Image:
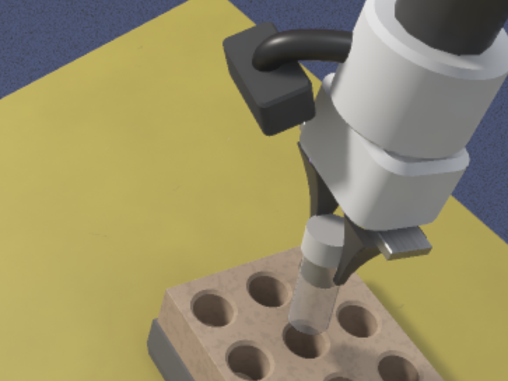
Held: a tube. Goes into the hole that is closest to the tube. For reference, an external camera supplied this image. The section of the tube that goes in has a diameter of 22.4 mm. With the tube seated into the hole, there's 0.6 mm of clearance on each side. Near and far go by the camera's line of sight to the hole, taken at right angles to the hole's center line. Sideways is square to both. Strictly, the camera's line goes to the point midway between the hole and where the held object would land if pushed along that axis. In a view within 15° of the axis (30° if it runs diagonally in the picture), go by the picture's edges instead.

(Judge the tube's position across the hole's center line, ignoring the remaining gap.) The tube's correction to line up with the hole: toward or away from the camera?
Away
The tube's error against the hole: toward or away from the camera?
Toward
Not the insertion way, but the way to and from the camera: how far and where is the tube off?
4 mm too close to the camera
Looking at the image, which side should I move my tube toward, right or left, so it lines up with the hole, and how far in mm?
Right, 3 mm
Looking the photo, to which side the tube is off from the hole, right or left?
Left
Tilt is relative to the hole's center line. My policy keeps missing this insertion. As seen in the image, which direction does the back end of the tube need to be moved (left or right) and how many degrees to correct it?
Right, 7 degrees
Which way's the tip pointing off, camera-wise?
Toward the camera.
